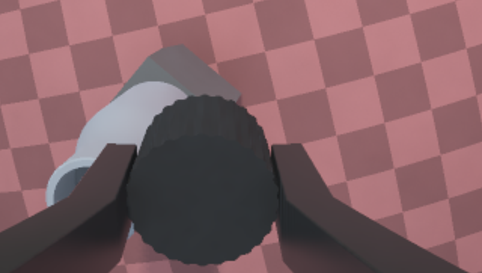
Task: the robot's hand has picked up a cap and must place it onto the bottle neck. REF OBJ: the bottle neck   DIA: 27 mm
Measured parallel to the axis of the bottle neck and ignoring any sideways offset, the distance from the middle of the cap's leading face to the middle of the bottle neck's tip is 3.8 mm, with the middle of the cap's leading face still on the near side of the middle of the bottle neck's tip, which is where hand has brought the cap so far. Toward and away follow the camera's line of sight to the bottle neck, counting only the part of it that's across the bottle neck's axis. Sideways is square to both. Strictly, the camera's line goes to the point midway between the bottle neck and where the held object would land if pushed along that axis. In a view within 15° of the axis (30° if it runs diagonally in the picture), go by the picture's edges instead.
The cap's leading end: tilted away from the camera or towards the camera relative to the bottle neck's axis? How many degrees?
4 degrees towards
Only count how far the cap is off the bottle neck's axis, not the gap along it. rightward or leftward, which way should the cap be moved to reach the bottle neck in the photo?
leftward
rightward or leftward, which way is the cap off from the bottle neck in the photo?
rightward
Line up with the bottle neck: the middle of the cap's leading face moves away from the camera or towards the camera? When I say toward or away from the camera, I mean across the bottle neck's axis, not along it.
away
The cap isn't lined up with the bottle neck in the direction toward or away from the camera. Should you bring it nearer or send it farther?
Farther
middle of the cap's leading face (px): [205, 153]
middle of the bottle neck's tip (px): [92, 205]
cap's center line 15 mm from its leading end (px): [203, 179]
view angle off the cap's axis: 23 degrees
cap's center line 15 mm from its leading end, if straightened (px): [198, 172]
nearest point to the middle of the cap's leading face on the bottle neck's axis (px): [88, 210]
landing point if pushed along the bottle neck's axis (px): [206, 149]
